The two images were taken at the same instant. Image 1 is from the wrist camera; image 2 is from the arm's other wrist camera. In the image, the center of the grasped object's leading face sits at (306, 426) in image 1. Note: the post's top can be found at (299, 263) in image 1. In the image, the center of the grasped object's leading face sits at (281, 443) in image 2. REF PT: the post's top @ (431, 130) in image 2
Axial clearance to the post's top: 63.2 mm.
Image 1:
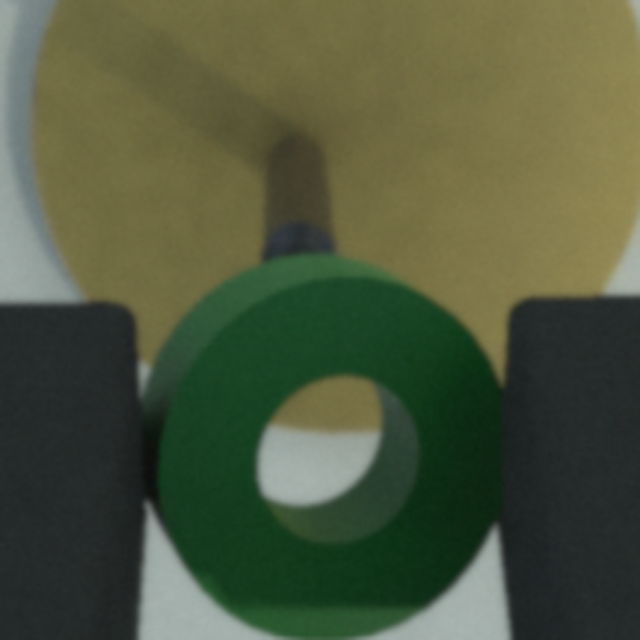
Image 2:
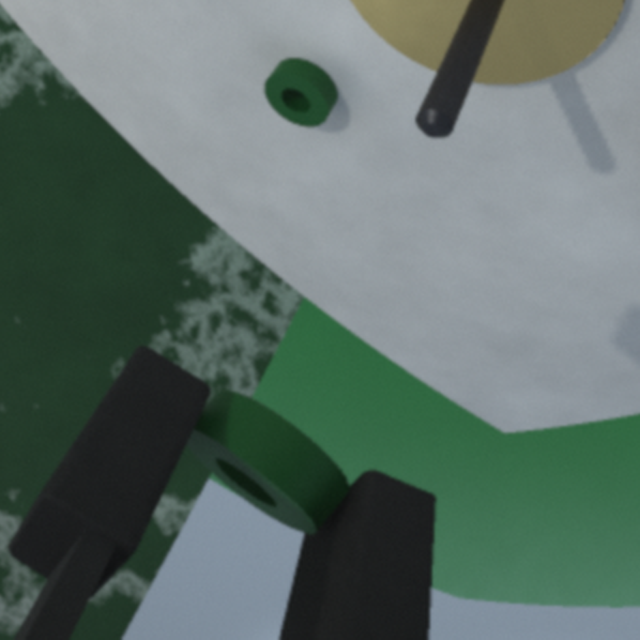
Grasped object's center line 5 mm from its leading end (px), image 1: (326, 447)
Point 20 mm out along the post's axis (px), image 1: (300, 314)
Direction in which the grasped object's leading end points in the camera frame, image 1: [-0.27, -0.02, 0.96]
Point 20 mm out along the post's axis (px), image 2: (395, 211)
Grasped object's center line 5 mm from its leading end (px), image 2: (259, 468)
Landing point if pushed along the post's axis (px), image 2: (423, 139)
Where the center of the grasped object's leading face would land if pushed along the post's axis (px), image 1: (300, 229)
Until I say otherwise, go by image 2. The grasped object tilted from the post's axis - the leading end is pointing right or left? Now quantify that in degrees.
14° right
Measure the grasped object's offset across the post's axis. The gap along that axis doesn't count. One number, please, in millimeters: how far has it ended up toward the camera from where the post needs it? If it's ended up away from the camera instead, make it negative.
-3.2 mm
